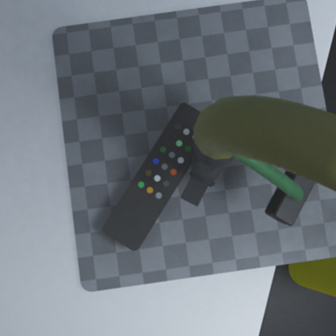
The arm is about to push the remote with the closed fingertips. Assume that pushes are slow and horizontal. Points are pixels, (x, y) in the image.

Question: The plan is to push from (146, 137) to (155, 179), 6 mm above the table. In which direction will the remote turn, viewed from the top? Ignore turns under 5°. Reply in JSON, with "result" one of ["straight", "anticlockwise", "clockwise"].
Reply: {"result": "straight"}
